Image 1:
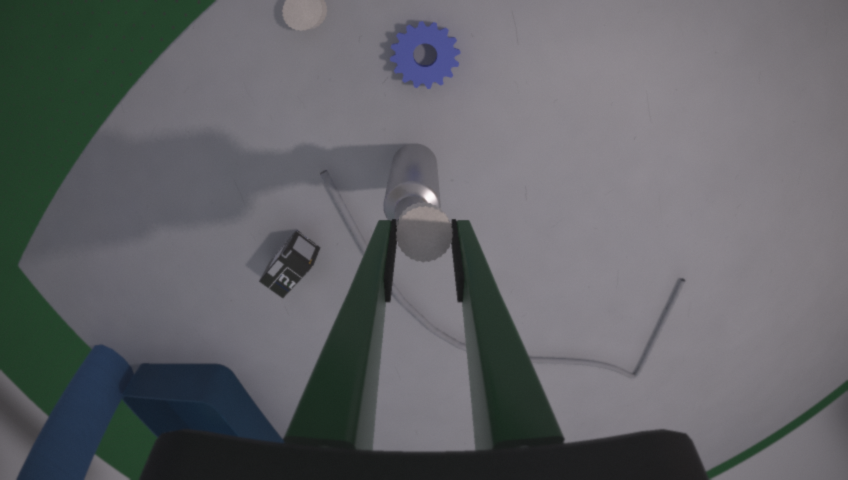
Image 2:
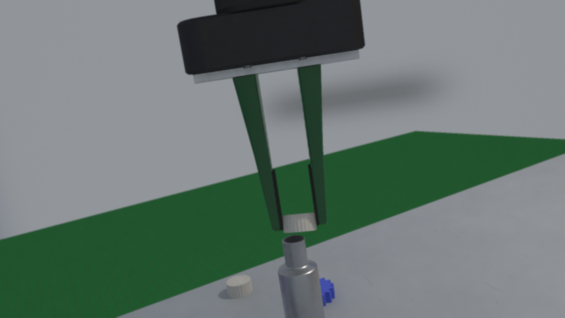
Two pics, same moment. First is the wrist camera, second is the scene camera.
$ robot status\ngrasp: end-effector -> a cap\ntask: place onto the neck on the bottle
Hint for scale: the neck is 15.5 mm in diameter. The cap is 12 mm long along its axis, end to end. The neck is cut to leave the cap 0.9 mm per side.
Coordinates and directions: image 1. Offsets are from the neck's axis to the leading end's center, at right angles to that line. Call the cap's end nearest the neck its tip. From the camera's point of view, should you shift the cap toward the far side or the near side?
The far side

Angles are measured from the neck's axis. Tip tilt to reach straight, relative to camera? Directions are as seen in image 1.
18° toward the camera.

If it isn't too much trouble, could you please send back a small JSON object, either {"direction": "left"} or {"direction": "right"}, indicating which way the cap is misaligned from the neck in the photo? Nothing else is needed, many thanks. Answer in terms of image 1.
{"direction": "right"}

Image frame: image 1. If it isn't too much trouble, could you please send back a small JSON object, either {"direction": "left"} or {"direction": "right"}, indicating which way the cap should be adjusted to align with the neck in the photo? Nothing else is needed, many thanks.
{"direction": "left"}
